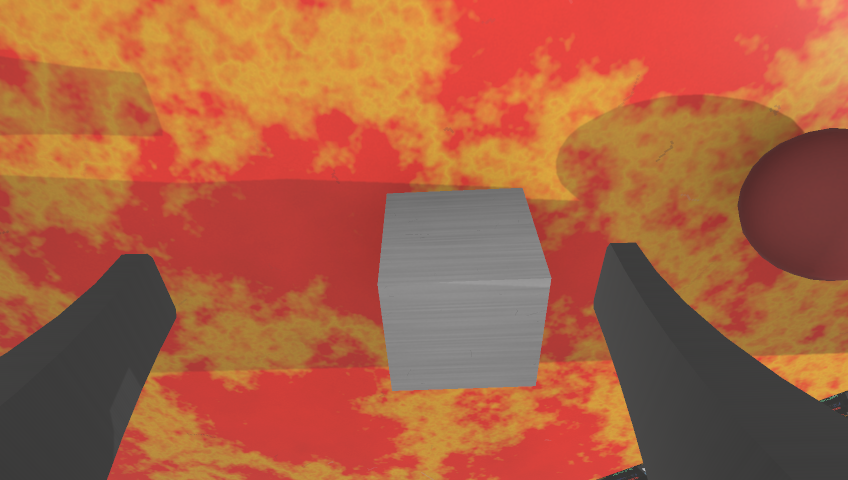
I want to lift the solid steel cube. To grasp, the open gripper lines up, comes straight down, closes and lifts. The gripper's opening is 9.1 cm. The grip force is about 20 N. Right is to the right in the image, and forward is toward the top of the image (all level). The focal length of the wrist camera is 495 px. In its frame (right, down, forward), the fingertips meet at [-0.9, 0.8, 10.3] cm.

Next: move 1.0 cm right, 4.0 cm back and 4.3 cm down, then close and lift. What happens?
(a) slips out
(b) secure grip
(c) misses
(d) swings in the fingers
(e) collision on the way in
b

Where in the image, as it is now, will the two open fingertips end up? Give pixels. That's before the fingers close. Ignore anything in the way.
[286, 287] and [564, 281]

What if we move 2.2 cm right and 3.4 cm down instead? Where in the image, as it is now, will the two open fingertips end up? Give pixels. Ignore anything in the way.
[302, 197] and [647, 189]

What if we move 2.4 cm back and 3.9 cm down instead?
[242, 258] and [545, 251]
